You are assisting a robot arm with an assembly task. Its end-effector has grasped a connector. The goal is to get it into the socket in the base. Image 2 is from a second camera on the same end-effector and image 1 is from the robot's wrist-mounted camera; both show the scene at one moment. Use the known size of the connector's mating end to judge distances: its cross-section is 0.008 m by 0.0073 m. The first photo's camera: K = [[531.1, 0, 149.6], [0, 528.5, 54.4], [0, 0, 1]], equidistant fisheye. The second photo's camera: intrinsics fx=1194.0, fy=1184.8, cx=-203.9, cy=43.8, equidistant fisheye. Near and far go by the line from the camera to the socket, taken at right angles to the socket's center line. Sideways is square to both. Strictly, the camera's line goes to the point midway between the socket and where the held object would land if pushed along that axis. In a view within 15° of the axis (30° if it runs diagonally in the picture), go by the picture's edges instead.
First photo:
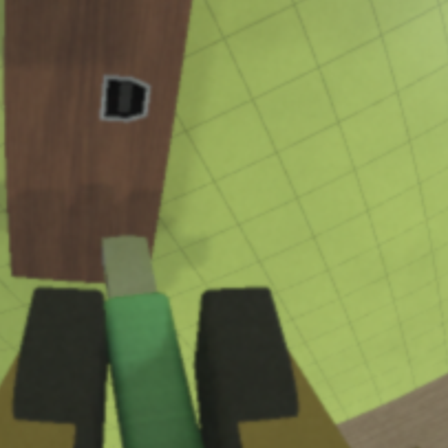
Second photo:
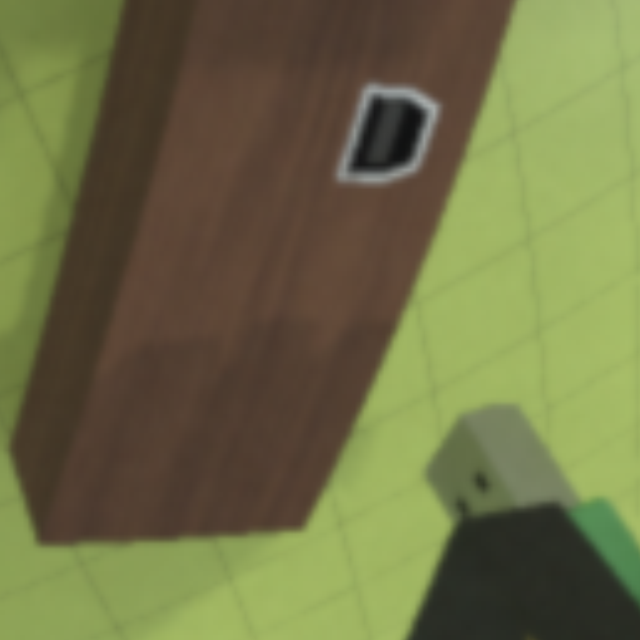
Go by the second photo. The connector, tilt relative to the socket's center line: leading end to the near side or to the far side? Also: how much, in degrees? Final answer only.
12° to the near side
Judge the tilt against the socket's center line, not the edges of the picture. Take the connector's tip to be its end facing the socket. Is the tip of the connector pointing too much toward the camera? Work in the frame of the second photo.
Yes
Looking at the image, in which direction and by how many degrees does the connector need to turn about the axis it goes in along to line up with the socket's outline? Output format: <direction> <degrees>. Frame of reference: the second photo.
clockwise 5
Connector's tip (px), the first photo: [124, 248]
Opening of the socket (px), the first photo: [125, 99]
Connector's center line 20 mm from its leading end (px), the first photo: [143, 355]
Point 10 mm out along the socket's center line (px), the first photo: [126, 125]
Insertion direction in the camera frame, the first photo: [-0.07, -0.39, 0.92]
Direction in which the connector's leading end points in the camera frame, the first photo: [-0.17, -0.56, 0.81]
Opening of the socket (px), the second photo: [390, 136]
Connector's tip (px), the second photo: [472, 432]
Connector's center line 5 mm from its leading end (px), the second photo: [500, 477]
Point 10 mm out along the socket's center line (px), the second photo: [442, 187]
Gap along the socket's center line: 25.8 mm
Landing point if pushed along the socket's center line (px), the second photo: [346, 269]
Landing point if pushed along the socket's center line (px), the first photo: [120, 162]
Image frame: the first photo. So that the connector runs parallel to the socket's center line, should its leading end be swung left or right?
Right
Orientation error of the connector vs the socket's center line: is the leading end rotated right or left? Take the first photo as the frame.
Left
